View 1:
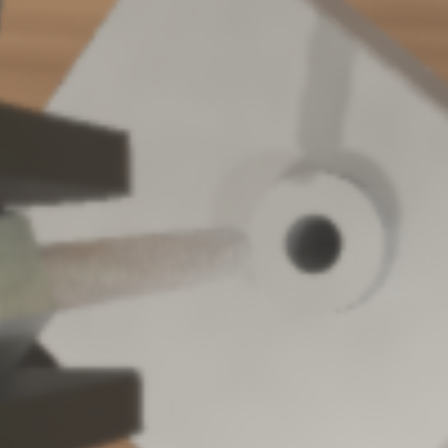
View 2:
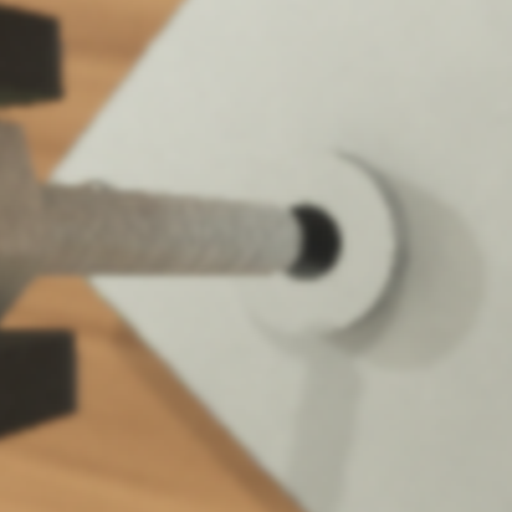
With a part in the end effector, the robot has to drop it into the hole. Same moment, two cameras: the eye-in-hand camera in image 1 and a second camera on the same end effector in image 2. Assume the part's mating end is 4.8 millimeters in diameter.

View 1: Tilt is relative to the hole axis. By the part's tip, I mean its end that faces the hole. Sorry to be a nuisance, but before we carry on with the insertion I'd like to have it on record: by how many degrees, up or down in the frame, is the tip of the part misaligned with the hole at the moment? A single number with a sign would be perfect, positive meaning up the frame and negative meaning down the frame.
+2°

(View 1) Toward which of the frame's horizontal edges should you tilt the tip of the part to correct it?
Toward the bottom edge

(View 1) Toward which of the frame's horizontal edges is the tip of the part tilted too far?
Toward the top edge

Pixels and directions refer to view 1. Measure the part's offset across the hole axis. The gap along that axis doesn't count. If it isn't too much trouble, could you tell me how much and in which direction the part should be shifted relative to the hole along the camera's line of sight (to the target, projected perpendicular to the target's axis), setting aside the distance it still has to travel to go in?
2.7 mm toward the camera

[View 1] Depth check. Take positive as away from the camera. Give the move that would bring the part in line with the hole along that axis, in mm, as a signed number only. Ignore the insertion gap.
-2.7
